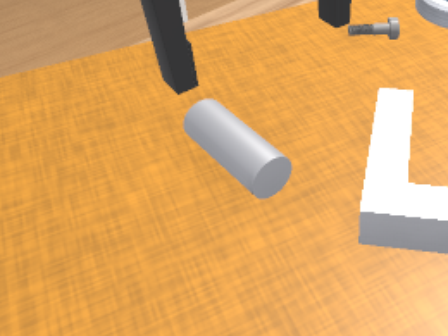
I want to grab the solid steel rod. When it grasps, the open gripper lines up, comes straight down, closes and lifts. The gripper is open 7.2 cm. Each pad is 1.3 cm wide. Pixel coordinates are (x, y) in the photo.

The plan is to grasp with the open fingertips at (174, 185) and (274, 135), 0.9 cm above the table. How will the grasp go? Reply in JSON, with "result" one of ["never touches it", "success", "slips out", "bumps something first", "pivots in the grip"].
{"result": "success"}
